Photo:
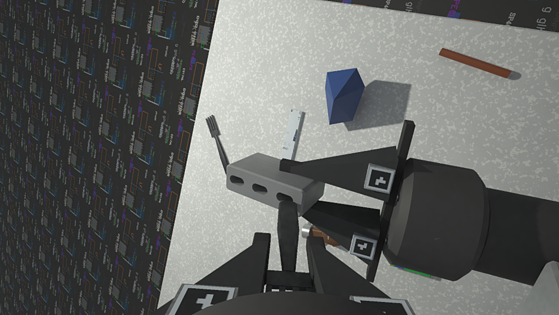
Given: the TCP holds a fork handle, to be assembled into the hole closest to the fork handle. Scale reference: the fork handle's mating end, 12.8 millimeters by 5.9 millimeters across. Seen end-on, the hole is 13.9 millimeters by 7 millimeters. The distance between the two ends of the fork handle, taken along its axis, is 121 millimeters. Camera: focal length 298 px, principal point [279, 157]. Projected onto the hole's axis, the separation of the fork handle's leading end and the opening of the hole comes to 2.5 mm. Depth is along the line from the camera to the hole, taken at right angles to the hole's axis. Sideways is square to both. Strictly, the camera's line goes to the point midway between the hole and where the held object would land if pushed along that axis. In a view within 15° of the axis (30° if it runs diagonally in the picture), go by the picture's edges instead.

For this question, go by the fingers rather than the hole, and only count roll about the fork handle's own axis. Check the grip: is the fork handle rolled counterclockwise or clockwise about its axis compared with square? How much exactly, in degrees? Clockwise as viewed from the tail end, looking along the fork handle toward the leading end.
0°
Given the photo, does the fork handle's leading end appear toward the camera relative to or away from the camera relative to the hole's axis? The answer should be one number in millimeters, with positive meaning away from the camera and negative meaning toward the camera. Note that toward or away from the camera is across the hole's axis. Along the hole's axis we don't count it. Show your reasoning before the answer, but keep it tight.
Leading end at [287, 203], hole at [284, 198]
Gap along the axis ≈ 2.5 mm
Pushed straight in, it lands at [289, 201]
Its miss has a component of 1.9 px toward the camera
Scale that way ≈ 1.11 px/mm
Offset = 1.9 / 1.11 = 1.7 mm
Answer: -1.7
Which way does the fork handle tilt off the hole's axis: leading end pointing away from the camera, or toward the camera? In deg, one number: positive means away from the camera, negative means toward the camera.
25
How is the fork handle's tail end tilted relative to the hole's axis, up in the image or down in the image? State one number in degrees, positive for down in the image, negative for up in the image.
16
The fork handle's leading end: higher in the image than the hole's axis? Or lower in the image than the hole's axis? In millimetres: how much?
4.1 mm lower
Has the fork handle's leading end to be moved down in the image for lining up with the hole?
No
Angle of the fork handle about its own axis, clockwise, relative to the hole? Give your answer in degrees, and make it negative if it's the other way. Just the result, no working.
-4
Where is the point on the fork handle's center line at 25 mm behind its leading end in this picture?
[288, 218]
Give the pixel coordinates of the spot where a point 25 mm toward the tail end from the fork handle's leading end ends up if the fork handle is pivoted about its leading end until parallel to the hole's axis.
[268, 218]
